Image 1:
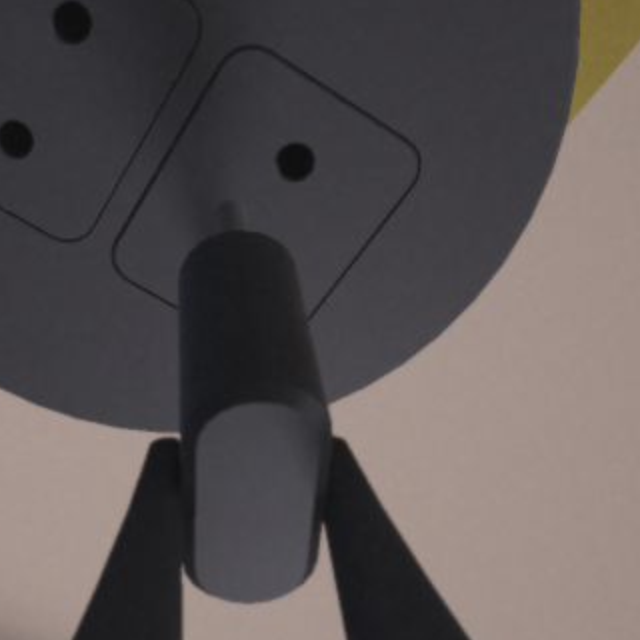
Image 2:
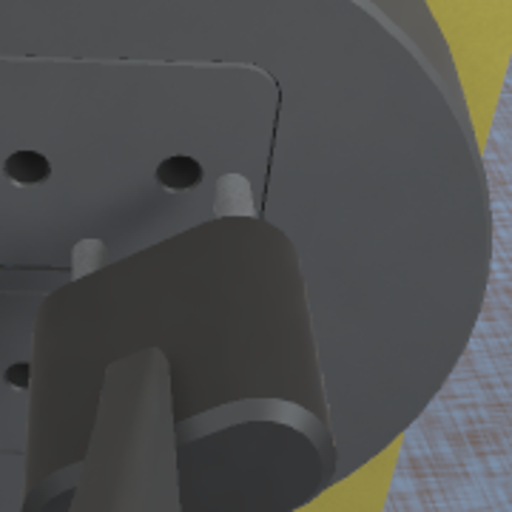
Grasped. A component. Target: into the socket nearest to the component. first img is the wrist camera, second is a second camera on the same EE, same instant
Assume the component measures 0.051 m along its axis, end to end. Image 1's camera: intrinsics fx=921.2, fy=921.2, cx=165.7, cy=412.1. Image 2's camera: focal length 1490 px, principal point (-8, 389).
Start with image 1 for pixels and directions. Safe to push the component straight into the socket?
No. Tilt the component's tail end 6.3° left and 3.7° closer to the camera, pivoting on its leading end. Turn it 30.6° clockwise, as seen from its tail end. Shift the component 3.6 mm right and 6.0 mm closer to the camera. Then slide it straight in.
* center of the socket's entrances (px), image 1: (258, 214)
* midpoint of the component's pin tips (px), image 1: (228, 272)
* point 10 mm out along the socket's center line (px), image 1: (257, 241)
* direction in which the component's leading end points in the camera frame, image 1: [0.00, -0.61, 0.79]
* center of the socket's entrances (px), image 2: (102, 172)
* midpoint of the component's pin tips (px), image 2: (159, 219)
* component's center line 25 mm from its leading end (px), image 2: (166, 342)
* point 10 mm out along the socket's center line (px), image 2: (101, 222)
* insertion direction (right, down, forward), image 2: [0.06, -0.71, 0.70]
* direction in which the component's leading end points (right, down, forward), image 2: [0.06, -0.62, 0.78]
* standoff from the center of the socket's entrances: 8.4 mm
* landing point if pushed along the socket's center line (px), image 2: (158, 177)
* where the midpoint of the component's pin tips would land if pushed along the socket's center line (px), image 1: (231, 249)

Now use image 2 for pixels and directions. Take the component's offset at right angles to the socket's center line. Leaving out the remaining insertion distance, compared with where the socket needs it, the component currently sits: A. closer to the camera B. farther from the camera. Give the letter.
B
